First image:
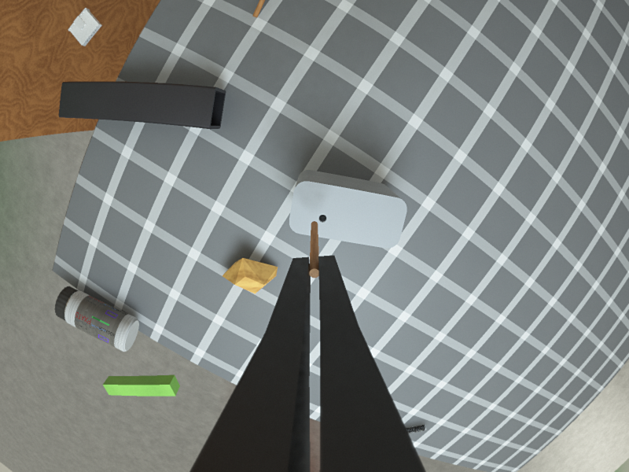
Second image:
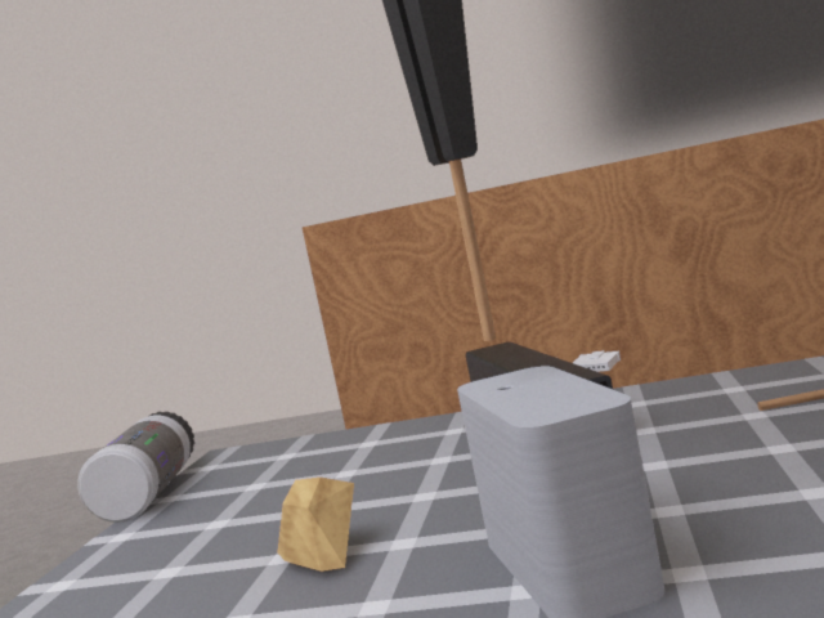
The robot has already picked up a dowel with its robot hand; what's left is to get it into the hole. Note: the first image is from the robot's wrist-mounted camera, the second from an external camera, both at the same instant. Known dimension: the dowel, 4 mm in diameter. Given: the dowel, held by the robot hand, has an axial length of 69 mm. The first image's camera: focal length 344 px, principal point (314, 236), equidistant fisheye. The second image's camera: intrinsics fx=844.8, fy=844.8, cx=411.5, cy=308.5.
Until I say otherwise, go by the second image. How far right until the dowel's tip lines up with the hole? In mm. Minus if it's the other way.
+1.8
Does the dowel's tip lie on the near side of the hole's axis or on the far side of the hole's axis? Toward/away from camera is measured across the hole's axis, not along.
Far side
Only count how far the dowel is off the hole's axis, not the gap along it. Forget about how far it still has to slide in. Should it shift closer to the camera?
Yes
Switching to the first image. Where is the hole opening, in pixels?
(322, 218)
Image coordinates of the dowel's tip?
(314, 224)
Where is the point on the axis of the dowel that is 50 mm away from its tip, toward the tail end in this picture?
(314, 255)
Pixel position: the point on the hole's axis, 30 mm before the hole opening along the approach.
(323, 232)
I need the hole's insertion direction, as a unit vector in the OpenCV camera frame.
[0.00, -0.31, 0.95]
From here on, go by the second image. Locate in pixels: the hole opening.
(505, 387)
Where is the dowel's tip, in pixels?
(490, 339)
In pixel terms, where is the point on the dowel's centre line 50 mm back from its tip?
(460, 188)
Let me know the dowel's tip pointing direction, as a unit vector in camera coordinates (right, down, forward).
[0.20, 0.97, 0.11]
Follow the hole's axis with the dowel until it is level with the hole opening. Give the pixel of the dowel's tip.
(499, 385)
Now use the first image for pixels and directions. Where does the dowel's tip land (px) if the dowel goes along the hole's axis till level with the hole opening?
(314, 217)
